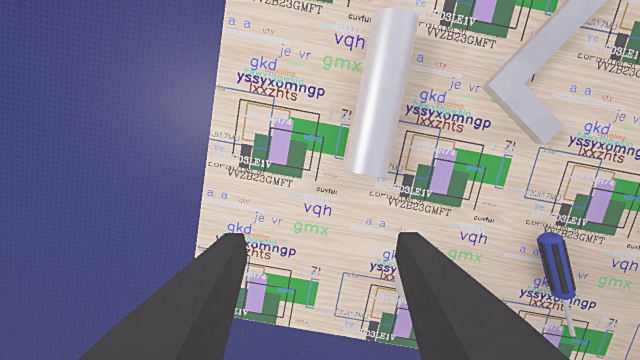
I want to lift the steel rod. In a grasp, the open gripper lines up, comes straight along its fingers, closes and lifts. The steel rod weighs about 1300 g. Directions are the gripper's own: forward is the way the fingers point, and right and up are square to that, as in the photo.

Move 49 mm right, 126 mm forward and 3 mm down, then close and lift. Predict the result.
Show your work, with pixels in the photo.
Open fingertips: (338, 145) and (416, 144)
Their height above the table: 36 mm
Way in: clear.
The fingers overlap it by 6 mm from their tips.
They meet a corner or a slope.
That's too steep for friction to hold.
Answer: It slips out of the fingers as they lift.
